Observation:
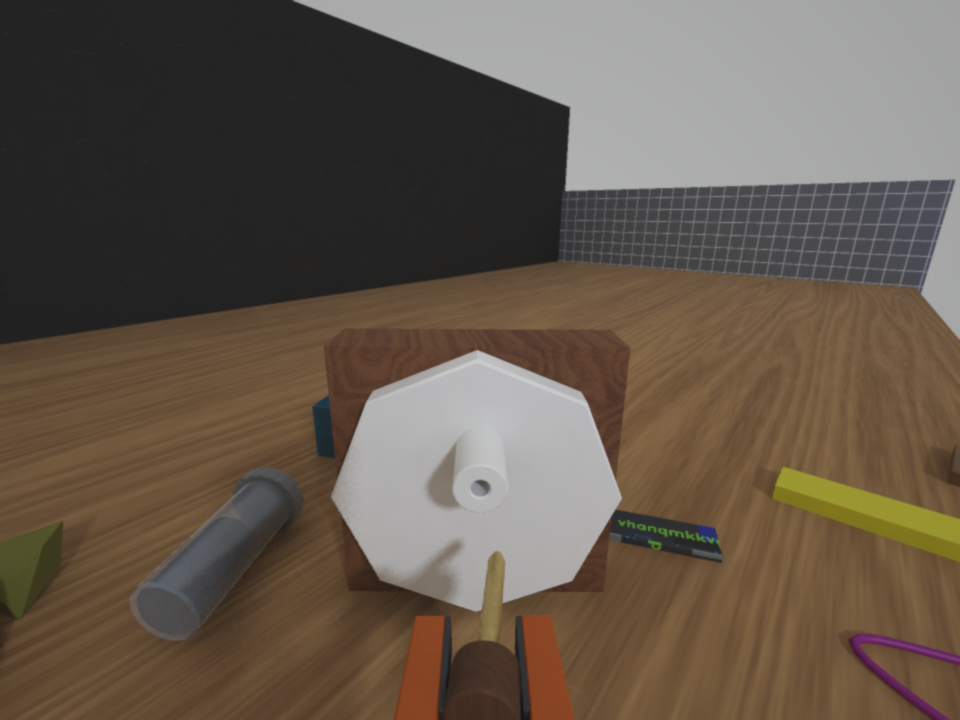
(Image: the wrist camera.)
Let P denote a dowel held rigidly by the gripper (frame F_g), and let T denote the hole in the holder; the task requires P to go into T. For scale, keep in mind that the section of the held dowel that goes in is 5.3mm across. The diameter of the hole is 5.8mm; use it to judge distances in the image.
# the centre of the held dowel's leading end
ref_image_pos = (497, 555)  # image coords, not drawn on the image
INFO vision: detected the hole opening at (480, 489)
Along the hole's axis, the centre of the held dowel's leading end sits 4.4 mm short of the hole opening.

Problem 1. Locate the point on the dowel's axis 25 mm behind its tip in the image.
(491, 617)
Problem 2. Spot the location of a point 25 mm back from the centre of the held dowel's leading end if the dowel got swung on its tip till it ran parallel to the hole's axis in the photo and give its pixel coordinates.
(500, 626)
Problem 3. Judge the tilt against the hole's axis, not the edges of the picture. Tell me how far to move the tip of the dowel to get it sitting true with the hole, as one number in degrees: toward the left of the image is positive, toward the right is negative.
5.5°
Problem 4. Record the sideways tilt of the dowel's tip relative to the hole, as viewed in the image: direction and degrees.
Right, 5.5°
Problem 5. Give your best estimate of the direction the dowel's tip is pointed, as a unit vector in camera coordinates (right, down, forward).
[0.10, -0.20, 0.98]
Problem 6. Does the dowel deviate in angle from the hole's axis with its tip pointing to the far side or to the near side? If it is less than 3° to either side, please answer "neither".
far side
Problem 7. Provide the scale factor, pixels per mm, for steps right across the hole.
3.3
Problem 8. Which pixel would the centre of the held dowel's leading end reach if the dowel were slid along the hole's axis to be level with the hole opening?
(496, 545)
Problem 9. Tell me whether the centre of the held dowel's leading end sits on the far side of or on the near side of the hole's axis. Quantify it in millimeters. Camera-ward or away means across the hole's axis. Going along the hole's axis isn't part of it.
far side, 21 mm
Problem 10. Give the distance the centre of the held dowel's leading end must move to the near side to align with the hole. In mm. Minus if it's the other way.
21
